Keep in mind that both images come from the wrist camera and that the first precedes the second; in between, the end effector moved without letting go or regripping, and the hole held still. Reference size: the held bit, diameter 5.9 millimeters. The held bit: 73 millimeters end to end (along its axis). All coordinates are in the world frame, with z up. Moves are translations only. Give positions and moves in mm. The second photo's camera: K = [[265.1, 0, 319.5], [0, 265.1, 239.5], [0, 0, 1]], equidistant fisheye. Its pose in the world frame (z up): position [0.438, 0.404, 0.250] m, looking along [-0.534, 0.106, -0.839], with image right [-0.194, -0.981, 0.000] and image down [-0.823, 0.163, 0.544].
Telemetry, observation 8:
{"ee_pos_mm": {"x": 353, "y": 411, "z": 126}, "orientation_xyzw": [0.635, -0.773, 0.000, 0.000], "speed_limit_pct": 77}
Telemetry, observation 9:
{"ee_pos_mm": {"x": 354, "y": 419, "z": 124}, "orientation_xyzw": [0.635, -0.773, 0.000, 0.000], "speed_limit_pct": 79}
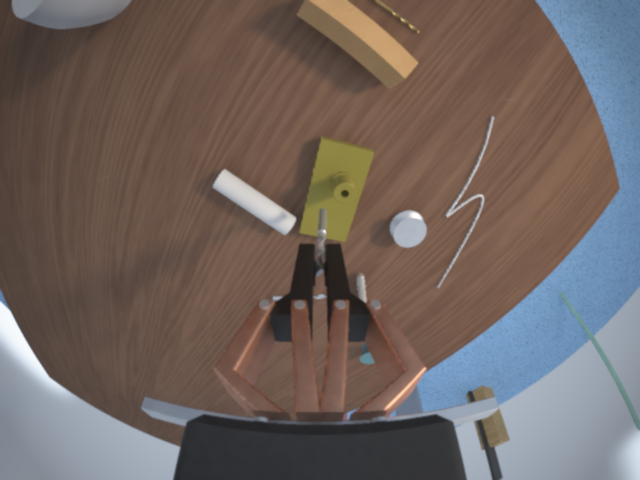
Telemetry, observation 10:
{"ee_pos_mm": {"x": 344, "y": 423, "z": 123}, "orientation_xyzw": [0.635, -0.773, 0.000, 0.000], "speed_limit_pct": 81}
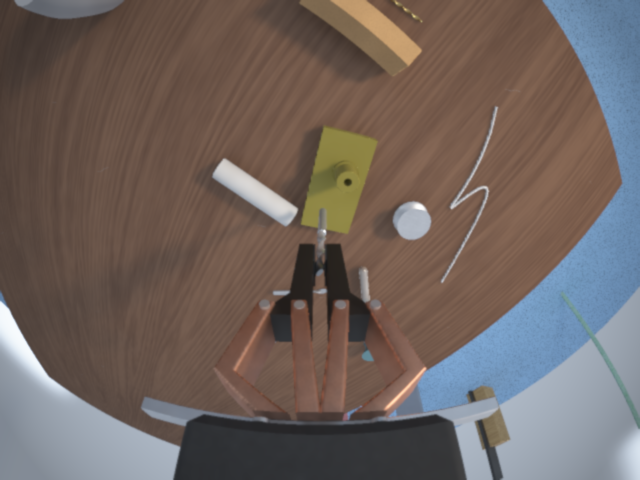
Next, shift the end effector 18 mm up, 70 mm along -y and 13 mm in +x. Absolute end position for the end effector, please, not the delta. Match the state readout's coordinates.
{"x": 357, "y": 353, "z": 141}
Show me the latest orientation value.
[0.635, -0.773, 0.000, 0.000]
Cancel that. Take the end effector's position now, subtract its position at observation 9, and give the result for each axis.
{"x": -10, "y": 4, "z": -1}
